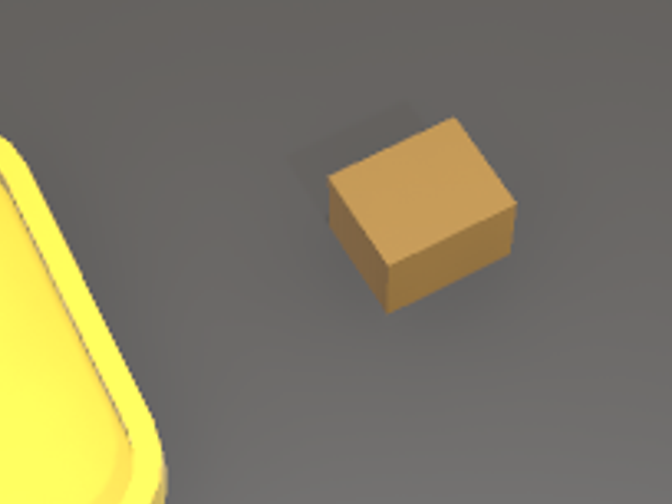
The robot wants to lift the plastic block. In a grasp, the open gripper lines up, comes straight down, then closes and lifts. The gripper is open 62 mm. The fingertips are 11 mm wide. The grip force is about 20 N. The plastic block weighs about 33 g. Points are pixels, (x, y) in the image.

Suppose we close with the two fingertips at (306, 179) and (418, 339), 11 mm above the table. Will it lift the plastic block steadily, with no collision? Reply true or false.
true
